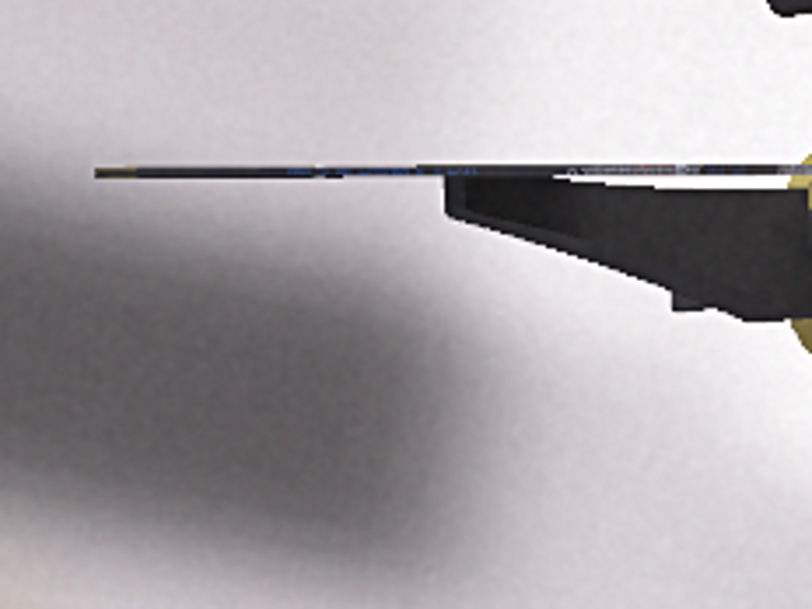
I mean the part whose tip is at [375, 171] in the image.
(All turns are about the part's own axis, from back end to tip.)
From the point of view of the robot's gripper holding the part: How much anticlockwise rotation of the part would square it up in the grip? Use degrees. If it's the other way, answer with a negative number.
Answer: -6.9
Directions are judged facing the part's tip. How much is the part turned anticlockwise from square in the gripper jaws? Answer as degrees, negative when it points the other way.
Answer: -6.9
